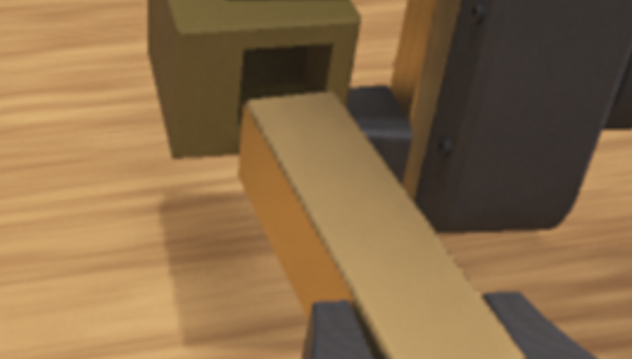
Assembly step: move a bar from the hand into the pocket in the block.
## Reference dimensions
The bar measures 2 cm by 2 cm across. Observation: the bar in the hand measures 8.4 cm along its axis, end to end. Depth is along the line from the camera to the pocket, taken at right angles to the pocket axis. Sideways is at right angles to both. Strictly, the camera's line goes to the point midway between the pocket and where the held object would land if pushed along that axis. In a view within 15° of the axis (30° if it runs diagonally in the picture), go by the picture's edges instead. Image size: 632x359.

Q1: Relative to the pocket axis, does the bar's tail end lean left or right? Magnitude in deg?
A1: right, 5°
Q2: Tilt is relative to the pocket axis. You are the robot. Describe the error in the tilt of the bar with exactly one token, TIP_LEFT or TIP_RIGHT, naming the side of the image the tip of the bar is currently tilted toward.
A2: TIP_LEFT
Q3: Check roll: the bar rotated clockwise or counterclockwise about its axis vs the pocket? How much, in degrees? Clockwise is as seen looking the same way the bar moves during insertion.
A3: 0°
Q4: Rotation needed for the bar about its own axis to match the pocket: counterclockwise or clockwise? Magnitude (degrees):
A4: 0°
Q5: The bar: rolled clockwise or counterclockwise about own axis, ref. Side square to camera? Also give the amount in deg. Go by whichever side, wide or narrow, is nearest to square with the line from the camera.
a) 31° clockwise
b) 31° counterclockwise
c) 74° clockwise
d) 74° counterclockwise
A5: a
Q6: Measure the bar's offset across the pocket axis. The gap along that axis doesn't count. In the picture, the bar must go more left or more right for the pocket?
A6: More right
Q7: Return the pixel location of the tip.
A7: (285,137)
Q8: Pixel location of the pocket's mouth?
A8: (283,86)
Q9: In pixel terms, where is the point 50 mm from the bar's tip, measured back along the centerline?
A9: (369,277)
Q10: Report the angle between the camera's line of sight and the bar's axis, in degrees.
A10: 36°
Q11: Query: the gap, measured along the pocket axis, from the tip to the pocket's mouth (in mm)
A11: 20 mm
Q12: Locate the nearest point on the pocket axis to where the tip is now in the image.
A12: (302,129)
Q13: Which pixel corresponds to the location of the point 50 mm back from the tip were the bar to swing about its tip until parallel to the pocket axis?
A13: (344,279)
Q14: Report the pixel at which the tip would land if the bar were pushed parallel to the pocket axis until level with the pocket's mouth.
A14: (268,94)
